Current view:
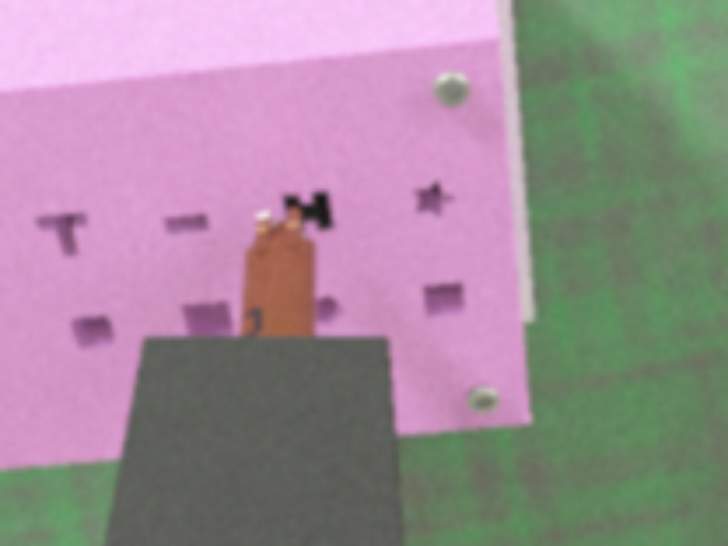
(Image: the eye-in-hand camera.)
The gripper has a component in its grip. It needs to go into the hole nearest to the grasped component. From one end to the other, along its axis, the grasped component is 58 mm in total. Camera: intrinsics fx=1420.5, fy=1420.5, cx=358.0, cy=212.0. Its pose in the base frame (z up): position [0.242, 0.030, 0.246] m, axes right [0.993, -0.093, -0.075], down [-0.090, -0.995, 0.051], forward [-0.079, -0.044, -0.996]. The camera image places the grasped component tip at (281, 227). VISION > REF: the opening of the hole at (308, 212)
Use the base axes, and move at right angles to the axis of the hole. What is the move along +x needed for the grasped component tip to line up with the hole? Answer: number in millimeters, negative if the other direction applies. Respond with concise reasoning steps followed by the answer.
Move right ≈ 2.9 mm, along [0.98, -0.19, -0.11]
Move farther from the camera ≈ -0.5 mm, along [-0.22, -0.84, -0.49]
x: 2.9 × 0.98 + -0.5 × -0.22 = 3.0 mm
Answer: 3.0
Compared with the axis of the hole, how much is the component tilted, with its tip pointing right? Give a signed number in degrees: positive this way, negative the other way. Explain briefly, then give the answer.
Tip at (281, 227)
10 mm back along its center line: (279, 278)
If it were straight, that would be at (276, 279)
The difference has a component of 3.3 px right
At about 9.43 px/mm, that's 3.3 / 9.43 = 0.3 mm
Its tail end leans asin(0.3 / 10) = 2° that way, so its tip points left
Answer: -2
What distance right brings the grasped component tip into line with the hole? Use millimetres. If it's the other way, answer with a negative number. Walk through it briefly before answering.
Tip at (281, 227), hole at (308, 212)
Gap along the axis ≈ 2.8 mm
Pushed straight in, it lands at (283, 213)
Its miss has a component of 25.2 px left
Scale that way ≈ 8.8 px/mm
Offset = 25.2 / 8.8 = 2.9 mm
Answer: 2.9
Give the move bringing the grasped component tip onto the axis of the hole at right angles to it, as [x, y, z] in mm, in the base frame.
[2.9, -0.1, -0.1]
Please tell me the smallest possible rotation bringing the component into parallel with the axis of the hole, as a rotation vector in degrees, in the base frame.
[0, -2, -1]
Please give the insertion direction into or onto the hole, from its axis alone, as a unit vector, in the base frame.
[0.00, 0.50, -0.86]
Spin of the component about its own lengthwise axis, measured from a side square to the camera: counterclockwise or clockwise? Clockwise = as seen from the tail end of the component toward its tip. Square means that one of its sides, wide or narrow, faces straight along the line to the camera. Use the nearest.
Counterclockwise
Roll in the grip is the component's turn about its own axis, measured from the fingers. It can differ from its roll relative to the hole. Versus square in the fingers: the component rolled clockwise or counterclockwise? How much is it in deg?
Counterclockwise, 9°
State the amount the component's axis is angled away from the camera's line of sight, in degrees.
33°
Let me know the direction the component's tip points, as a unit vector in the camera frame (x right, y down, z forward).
[-0.02, -0.54, 0.84]
